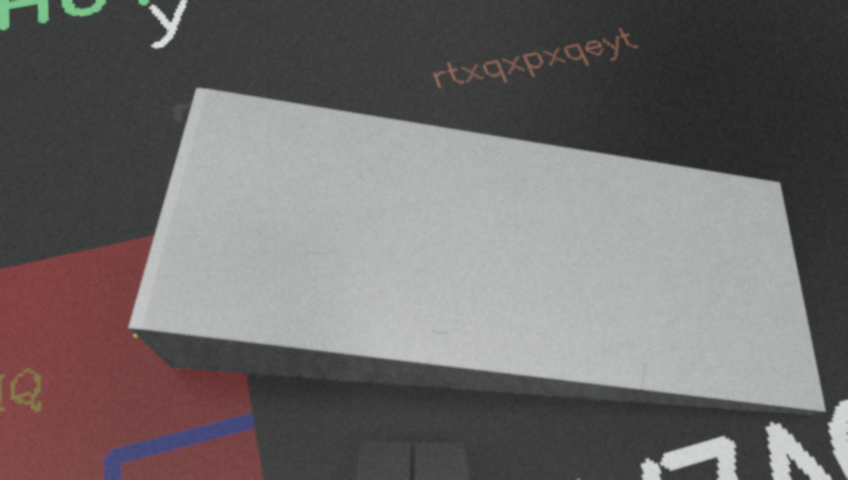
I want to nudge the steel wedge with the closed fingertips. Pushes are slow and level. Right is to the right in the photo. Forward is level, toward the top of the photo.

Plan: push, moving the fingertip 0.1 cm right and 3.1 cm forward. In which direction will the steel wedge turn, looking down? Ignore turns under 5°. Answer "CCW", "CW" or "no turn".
no turn

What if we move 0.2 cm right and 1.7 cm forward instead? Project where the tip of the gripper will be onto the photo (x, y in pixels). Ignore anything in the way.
(423, 367)
